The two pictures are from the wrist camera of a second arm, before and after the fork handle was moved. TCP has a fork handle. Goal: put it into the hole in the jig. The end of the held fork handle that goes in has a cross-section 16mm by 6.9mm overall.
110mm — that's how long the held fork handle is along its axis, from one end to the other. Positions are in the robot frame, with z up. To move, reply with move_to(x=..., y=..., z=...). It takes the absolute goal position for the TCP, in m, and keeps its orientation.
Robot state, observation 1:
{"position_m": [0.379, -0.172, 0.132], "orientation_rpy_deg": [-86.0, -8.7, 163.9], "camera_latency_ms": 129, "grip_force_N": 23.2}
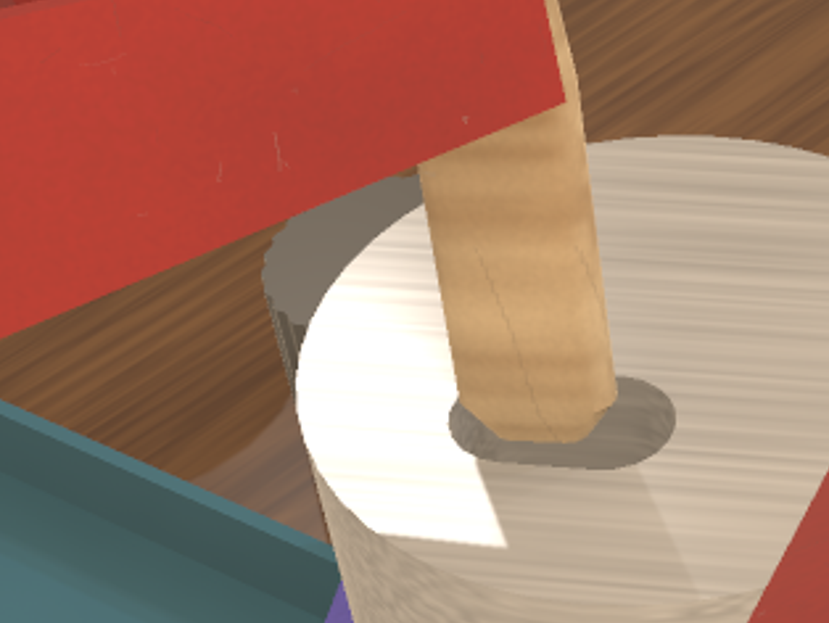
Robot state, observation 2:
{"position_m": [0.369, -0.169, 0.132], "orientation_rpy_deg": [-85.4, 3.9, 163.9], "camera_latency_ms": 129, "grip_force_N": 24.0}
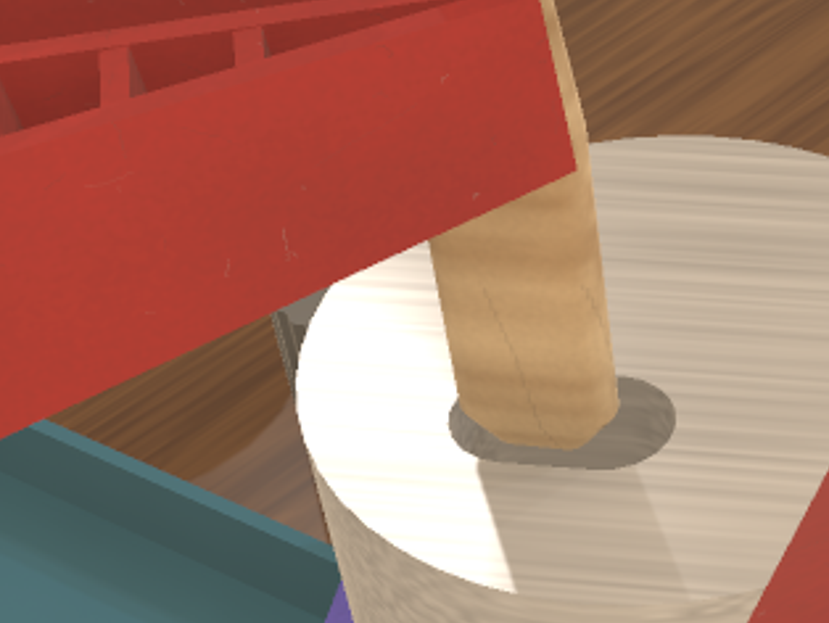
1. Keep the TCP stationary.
move_to(x=0.369, y=-0.169, z=0.132)
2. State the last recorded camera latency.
129 ms
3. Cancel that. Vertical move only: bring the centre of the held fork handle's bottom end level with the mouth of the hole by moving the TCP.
move_to(x=0.369, y=-0.169, z=0.131)
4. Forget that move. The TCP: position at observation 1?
[0.379, -0.172, 0.132]
